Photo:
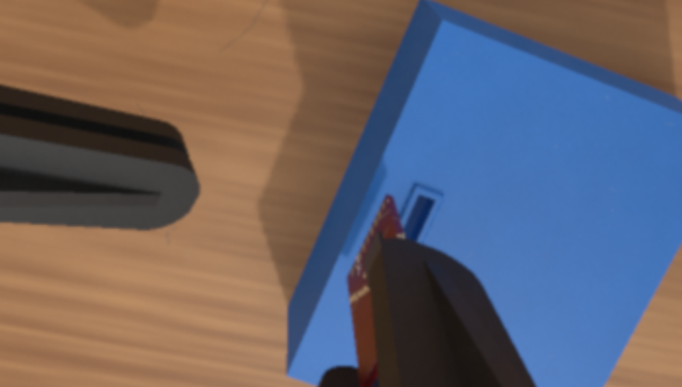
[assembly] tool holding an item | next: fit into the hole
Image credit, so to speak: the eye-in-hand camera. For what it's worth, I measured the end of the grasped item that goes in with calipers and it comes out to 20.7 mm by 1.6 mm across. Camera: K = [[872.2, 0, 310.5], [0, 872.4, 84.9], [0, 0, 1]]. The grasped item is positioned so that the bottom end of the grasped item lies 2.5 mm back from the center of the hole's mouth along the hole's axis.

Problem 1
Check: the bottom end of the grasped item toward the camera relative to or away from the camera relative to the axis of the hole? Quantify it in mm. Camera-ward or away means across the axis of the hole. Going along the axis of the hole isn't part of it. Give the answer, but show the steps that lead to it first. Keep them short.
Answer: Leading end at (369, 237), hole at (405, 244)
Gap along the axis ≈ 2.5 mm
Pushed straight in, it lands at (368, 232)
Its miss has a component of 20.3 px toward the camera
Scale that way ≈ 4.32 px/mm
Offset = 20.3 / 4.32 = 4.7 mm
Final answer: Toward, 4.7 mm
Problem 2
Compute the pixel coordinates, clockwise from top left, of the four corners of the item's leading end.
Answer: (386, 193), (393, 195), (353, 279), (346, 277)
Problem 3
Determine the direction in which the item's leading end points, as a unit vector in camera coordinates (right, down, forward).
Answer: [-0.02, -0.26, 0.97]
